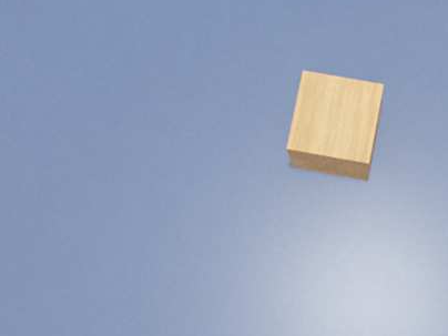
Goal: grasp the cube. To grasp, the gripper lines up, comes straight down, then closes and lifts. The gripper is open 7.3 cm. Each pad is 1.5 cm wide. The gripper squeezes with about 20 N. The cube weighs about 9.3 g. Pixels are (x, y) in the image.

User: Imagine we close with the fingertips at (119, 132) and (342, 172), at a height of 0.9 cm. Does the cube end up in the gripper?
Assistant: No
